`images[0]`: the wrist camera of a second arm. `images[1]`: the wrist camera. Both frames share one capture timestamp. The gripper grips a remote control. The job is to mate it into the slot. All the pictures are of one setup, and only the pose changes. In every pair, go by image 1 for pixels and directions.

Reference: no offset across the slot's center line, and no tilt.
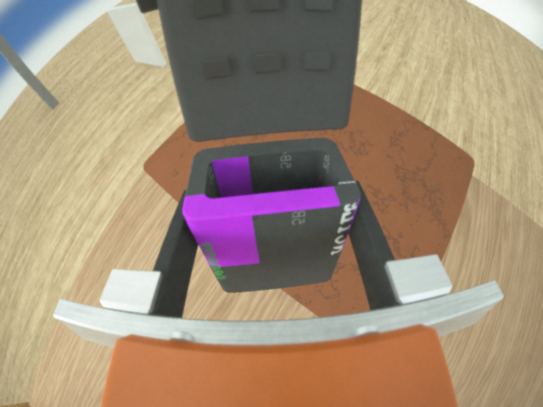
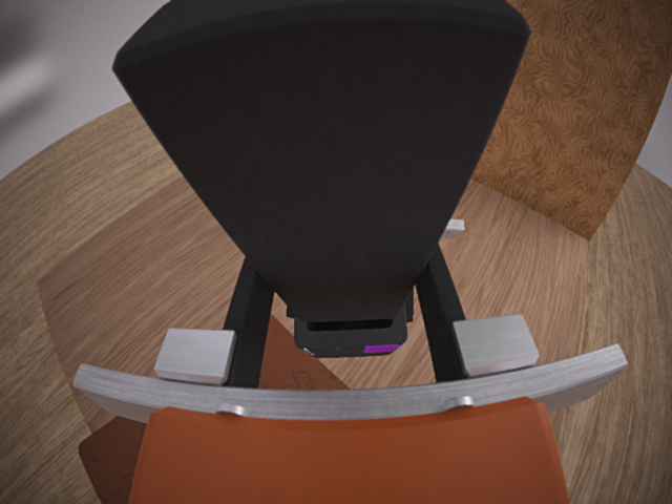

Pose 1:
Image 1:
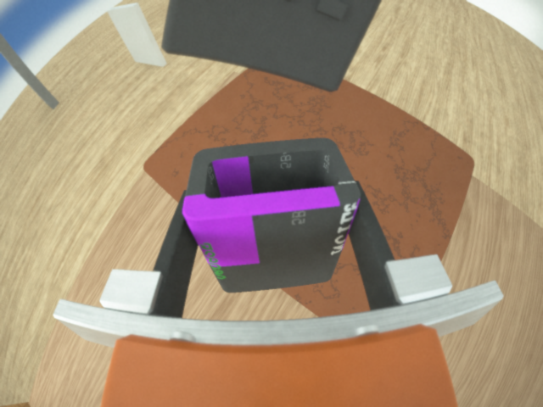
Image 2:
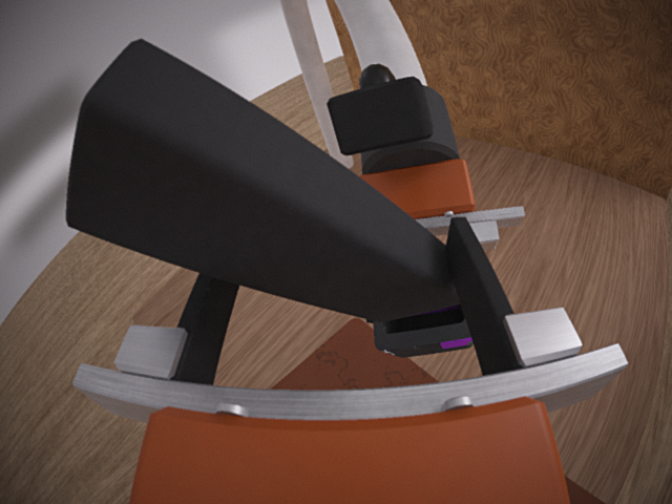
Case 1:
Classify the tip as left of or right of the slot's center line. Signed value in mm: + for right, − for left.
-3

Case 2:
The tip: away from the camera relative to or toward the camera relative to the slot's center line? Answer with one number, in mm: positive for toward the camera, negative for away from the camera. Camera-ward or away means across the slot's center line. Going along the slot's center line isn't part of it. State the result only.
0

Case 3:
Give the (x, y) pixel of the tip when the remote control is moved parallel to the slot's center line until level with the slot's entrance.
(261, 171)

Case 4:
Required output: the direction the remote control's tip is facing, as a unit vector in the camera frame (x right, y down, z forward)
[-0.31, 0.65, 0.70]
